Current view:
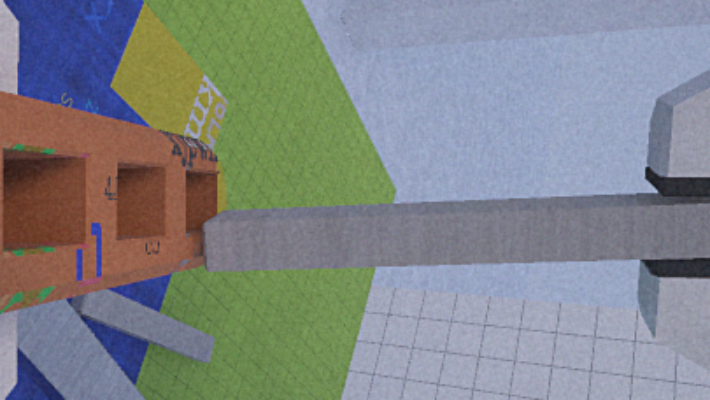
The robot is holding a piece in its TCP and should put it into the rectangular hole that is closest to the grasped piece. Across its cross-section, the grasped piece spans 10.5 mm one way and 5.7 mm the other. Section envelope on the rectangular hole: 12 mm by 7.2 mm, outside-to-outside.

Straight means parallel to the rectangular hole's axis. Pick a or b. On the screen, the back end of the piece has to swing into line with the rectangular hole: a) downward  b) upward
a

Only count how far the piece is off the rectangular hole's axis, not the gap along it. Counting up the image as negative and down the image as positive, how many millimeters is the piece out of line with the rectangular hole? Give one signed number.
+4.5 mm

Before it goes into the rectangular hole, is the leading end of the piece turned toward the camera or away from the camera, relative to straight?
toward

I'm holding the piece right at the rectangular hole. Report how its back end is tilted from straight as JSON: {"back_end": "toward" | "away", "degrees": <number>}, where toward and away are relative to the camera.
{"back_end": "away", "degrees": 5}

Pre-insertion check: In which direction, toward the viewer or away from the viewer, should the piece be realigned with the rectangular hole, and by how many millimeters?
Toward the viewer, 1.2 mm
